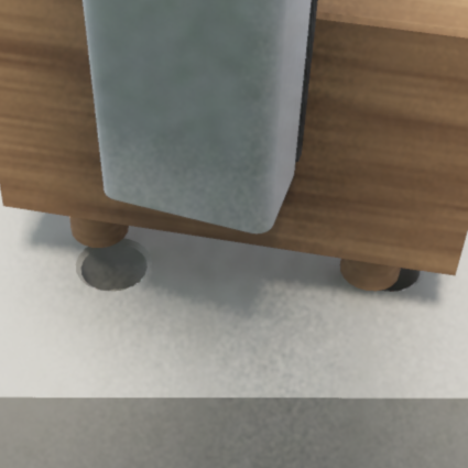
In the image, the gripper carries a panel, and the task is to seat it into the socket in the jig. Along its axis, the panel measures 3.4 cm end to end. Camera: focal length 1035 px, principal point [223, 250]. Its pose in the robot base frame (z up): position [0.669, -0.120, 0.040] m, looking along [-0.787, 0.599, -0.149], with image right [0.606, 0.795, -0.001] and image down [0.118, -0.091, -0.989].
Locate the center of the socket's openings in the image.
[250, 263]
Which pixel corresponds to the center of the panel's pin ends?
[232, 251]
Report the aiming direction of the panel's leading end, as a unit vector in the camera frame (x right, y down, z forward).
[-0.03, 0.70, 0.72]
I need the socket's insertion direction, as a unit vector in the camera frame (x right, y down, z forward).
[0.01, 0.72, 0.70]
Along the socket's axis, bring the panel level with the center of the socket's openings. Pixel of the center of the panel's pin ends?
[232, 256]
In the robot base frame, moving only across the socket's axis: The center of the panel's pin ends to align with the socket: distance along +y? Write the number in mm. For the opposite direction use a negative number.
1.0
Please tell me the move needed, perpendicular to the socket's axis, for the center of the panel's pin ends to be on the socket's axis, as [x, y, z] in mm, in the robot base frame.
[1.8, 1.0, -0.6]
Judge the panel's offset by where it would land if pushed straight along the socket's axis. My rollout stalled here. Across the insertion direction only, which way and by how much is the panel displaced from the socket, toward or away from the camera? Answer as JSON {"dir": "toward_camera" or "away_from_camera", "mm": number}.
{"dir": "away_from_camera", "mm": 1.0}
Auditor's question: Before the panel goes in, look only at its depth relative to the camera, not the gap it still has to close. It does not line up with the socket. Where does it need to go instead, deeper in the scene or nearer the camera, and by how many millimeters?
Nearer the camera, 1.0 mm
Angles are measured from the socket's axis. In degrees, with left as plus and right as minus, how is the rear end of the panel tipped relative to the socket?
-2°
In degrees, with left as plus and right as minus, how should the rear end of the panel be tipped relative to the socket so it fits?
+2°
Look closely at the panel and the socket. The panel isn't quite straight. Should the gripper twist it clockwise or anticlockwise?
anticlockwise
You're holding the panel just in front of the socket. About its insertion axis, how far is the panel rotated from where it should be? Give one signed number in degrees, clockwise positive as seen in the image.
+10°
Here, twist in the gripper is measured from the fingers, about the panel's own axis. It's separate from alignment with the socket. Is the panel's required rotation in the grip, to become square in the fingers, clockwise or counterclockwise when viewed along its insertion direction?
Clockwise
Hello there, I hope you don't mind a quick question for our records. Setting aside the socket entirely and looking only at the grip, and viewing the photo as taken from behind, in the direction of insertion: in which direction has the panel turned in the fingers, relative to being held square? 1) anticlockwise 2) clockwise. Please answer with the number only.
1
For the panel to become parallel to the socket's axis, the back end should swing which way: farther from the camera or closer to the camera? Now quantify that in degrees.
farther, 2°
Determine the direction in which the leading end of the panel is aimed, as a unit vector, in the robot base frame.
[-0.50, 0.35, -0.79]
